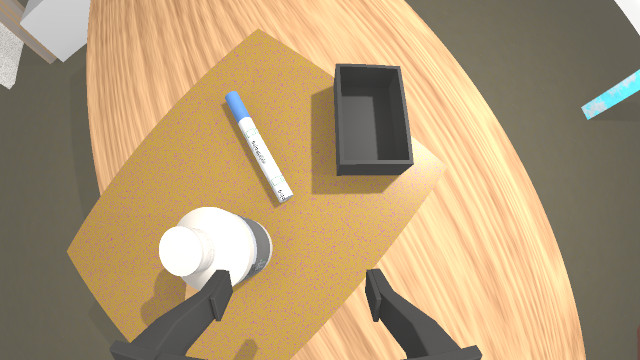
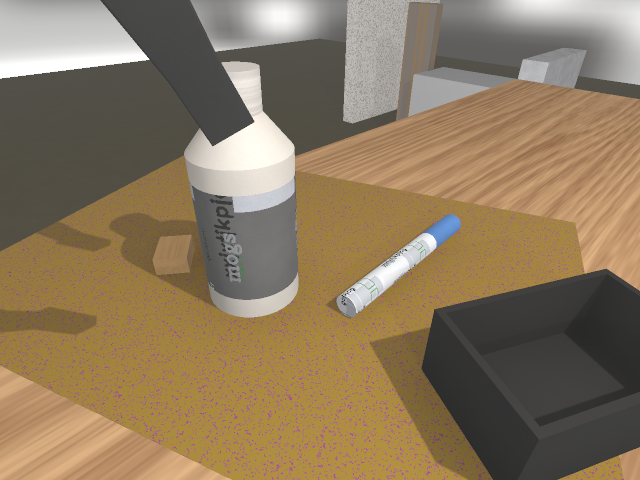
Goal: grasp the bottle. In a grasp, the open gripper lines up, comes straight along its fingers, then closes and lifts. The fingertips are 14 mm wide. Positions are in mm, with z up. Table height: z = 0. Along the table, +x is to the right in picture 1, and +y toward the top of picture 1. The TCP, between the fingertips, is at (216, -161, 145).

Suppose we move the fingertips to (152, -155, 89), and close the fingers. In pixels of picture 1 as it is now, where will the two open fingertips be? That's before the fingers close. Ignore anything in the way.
(176, 256) and (261, 260)

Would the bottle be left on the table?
No

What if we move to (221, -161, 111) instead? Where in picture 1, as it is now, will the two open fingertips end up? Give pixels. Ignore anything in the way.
(254, 274) and (363, 272)

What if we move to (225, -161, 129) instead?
(255, 278) and (376, 276)
